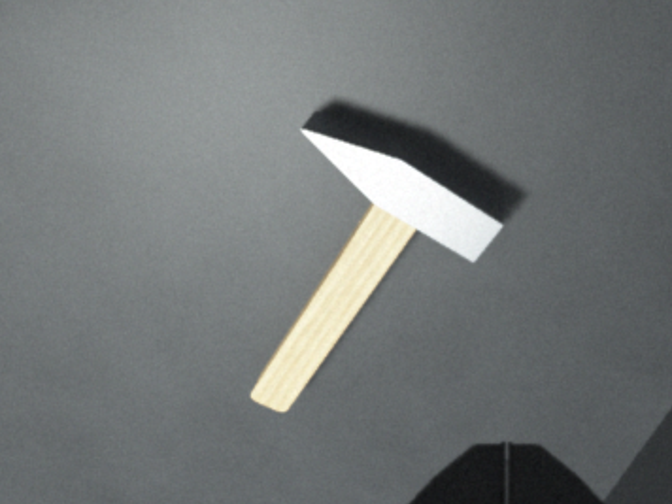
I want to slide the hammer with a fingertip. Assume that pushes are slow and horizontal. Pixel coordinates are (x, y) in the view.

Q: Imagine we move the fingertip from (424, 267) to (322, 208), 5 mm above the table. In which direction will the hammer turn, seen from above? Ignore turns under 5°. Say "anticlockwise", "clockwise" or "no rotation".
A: clockwise
